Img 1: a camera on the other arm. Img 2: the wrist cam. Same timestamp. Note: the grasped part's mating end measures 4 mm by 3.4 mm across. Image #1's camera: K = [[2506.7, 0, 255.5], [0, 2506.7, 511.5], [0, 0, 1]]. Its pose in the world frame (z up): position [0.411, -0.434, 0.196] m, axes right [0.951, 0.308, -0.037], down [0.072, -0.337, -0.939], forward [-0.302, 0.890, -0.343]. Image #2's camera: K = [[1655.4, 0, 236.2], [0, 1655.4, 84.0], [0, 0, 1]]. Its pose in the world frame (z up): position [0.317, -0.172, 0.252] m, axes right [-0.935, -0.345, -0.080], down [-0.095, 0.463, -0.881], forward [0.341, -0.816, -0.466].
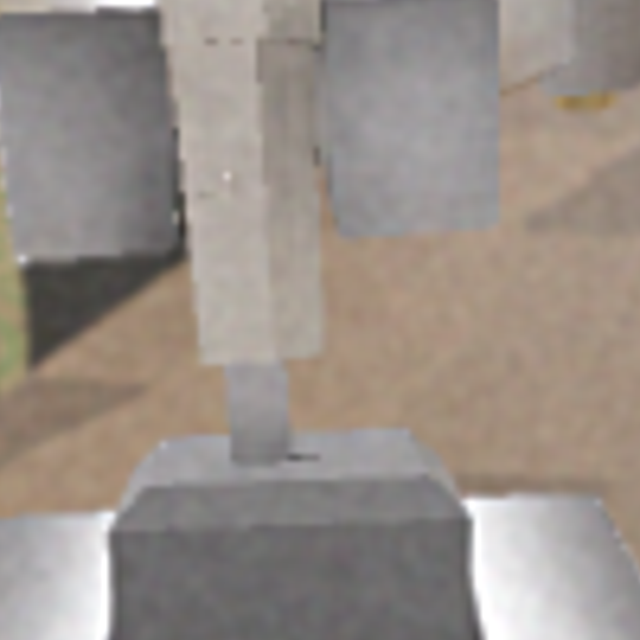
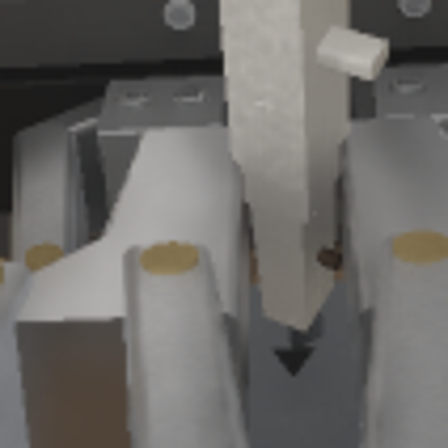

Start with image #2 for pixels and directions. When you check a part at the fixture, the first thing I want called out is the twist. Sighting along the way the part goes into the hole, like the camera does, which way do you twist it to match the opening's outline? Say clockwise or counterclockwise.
counterclockwise

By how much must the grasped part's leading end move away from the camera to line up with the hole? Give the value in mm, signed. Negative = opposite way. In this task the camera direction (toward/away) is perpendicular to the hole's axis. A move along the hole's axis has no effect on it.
-2.5

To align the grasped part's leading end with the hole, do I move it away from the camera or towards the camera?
Towards

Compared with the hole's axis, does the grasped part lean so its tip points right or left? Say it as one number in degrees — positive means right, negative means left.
-1

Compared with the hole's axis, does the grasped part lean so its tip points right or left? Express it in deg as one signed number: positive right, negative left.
-1

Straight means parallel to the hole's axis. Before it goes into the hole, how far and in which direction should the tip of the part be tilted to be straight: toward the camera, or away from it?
3° toward the camera

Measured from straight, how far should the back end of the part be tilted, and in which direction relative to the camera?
3°, away from the camera

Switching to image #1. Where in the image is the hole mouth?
(283, 458)

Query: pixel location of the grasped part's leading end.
(270, 461)

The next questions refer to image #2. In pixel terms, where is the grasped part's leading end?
(300, 337)

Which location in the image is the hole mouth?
(293, 357)

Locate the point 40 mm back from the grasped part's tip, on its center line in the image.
(287, 51)

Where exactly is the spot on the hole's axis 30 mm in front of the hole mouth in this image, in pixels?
(273, 141)

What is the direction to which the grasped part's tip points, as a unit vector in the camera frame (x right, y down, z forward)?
[0.06, 0.73, 0.68]

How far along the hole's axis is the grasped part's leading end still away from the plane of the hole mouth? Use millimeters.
0.2 mm

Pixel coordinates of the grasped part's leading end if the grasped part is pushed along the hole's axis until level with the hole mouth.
(301, 338)

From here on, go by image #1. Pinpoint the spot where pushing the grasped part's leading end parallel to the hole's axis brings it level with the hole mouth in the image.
(270, 464)

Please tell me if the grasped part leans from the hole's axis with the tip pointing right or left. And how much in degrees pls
Right, 2 degrees

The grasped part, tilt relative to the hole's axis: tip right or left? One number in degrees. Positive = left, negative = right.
-2

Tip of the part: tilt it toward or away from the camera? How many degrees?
Away, 3°
